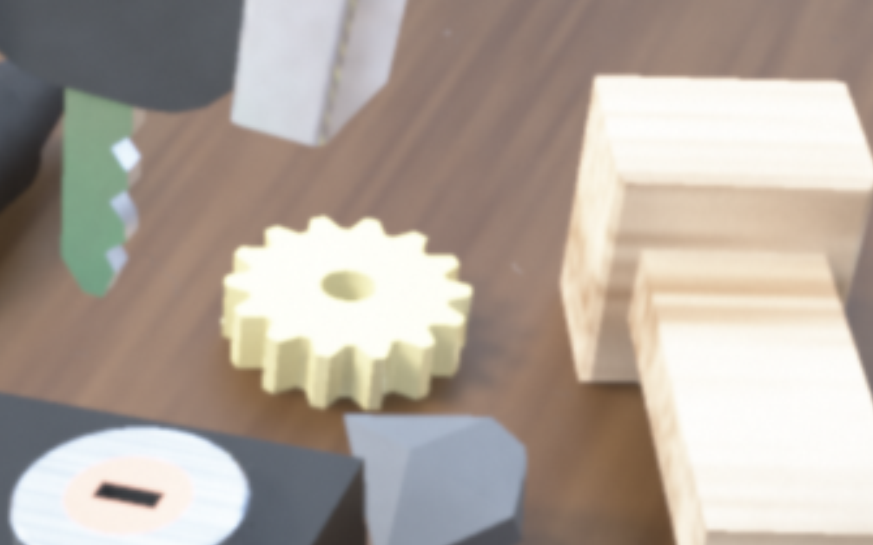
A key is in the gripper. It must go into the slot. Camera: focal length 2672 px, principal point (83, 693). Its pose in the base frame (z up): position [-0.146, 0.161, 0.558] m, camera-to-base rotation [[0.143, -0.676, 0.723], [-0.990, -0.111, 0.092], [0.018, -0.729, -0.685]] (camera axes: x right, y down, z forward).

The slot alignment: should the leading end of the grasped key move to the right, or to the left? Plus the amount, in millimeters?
0.7 mm right

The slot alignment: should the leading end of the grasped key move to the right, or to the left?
Right

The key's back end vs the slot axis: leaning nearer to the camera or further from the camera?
Nearer

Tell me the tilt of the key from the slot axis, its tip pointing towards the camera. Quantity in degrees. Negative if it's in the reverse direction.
-4

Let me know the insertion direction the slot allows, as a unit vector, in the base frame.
[-0.03, -0.12, -0.99]

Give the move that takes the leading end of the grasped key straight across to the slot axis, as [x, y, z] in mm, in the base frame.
[0.0, -0.7, 0.1]

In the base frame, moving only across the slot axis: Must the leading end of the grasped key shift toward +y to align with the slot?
No

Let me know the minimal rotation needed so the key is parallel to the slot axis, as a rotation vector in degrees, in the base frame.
[-7, 3, 0]

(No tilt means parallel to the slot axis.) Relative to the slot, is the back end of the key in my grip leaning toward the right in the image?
Yes

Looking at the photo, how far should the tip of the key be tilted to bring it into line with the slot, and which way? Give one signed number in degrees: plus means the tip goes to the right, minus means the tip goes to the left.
7°

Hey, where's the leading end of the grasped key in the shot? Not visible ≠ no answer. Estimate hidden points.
(98, 287)

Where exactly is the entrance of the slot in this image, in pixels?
(128, 495)

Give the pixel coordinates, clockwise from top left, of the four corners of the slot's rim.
(102, 481), (166, 493), (154, 509), (90, 497)

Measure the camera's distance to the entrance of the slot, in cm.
24.9 cm

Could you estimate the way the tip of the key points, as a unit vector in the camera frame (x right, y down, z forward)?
[-0.02, 0.72, 0.69]

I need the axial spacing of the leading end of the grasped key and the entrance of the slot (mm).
22.5

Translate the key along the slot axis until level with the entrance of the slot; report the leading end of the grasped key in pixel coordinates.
(120, 495)
